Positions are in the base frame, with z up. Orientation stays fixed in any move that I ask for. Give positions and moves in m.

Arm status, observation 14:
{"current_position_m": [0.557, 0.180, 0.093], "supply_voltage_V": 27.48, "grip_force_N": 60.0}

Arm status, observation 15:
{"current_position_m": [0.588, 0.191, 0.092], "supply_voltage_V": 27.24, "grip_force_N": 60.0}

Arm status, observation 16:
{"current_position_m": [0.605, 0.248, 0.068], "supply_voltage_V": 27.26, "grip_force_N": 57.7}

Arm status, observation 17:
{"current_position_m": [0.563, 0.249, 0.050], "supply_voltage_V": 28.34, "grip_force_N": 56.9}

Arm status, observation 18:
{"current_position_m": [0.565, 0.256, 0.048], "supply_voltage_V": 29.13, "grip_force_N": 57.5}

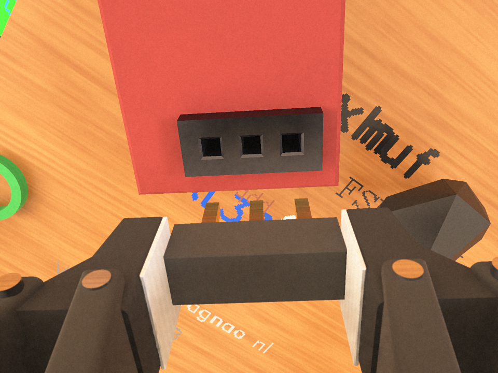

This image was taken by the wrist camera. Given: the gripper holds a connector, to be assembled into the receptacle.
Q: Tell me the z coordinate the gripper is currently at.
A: 0.048 m
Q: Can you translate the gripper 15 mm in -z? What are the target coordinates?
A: [0.565, 0.256, 0.033]
